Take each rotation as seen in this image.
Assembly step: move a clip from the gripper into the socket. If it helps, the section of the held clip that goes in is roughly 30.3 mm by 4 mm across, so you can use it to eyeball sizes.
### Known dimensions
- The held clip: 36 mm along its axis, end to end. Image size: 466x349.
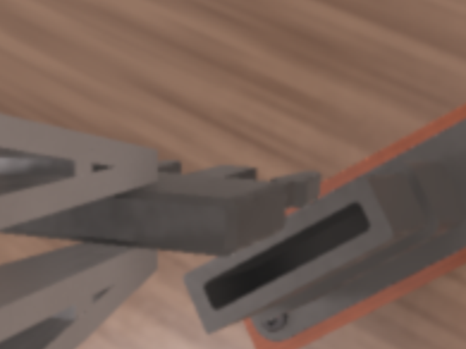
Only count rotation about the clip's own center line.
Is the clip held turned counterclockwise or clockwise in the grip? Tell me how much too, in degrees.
2.4° clockwise
